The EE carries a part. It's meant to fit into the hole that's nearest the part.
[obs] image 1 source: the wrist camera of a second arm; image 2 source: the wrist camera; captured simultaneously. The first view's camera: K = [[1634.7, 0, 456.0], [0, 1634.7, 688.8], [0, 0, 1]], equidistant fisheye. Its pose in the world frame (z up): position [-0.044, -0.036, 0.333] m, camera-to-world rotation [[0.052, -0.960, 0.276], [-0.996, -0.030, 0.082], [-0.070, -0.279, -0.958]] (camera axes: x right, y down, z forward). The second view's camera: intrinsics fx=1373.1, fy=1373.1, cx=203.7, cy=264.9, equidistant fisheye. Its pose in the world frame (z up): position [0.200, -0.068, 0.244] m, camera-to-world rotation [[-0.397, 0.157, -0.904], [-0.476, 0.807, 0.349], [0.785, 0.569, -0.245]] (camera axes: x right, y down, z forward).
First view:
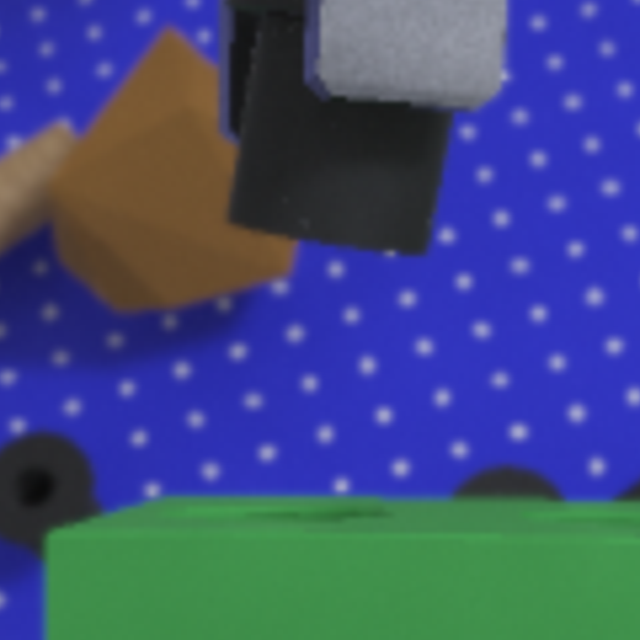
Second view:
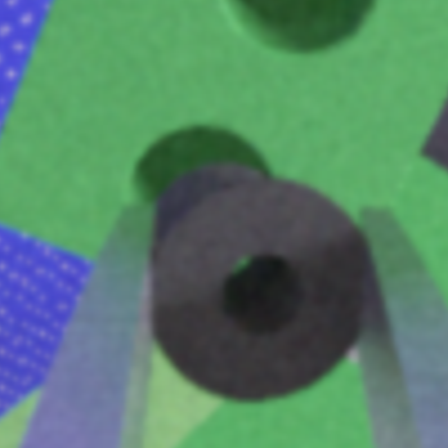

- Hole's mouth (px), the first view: (274, 512)
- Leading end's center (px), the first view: (327, 236)
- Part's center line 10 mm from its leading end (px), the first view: (345, 134)
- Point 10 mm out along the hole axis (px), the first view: (274, 409)
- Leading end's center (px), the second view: (219, 238)
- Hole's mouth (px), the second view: (200, 196)
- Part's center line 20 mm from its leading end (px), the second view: (257, 287)
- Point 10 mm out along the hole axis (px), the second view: (199, 220)
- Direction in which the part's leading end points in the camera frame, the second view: [-0.21, -0.30, 0.93]
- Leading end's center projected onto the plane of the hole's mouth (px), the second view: (220, 170)
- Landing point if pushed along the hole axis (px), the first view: (323, 513)

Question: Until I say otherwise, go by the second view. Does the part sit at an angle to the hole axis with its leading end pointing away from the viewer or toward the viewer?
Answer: Away

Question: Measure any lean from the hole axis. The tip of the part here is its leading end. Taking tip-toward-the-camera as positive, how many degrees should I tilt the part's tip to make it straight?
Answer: 5.3 degrees

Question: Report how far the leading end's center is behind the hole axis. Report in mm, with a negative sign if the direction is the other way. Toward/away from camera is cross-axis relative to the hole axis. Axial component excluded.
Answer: -4.2

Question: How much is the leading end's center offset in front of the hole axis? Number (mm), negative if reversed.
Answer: 4.2

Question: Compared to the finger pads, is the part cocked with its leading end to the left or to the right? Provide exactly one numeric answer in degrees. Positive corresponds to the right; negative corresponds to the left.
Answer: -13.1

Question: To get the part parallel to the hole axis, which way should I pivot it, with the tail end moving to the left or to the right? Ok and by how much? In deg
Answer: Left, 13.0 degrees
